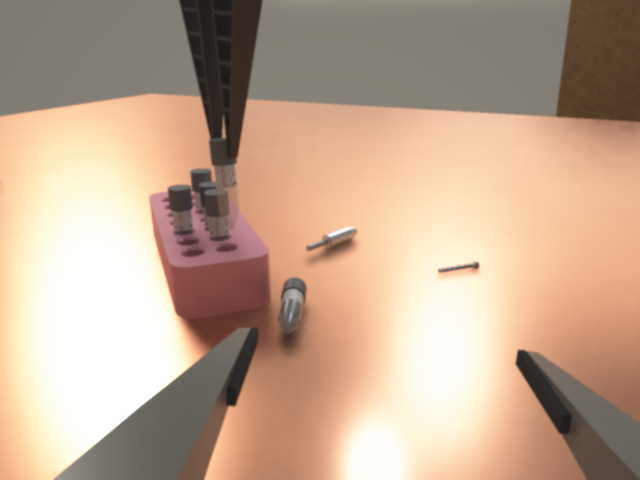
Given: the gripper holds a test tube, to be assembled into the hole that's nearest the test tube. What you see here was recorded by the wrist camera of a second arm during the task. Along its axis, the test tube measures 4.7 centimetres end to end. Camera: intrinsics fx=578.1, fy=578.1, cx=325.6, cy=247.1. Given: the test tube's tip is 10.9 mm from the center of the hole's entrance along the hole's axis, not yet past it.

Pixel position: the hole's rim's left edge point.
[215, 248]

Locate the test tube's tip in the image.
[231, 228]

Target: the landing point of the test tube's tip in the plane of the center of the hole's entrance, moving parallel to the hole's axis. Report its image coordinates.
[232, 248]

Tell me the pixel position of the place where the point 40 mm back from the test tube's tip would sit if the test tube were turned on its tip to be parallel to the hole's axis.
[225, 153]

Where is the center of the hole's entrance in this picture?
[225, 247]

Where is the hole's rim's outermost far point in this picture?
[225, 243]

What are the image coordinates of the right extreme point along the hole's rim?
[236, 246]

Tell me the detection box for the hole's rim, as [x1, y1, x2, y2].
[215, 243, 236, 251]

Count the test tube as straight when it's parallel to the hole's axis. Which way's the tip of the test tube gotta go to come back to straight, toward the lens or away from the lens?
Away

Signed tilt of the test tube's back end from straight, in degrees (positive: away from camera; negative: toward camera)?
+4°

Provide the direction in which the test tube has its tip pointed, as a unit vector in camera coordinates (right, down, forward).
[0.06, 0.95, 0.30]

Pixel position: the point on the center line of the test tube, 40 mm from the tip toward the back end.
[223, 152]

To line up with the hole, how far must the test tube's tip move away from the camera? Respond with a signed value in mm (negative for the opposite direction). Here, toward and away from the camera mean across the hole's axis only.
1
